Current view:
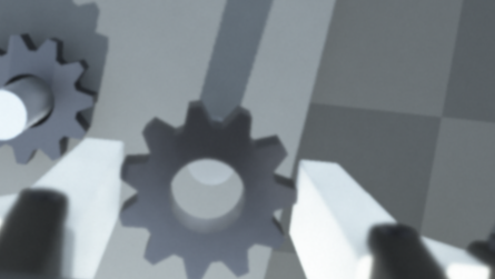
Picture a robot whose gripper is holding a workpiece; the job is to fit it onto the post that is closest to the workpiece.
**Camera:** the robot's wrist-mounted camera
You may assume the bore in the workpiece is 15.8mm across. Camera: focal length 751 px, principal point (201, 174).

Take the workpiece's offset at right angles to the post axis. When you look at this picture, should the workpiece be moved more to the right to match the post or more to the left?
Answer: right

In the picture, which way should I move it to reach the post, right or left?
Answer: right
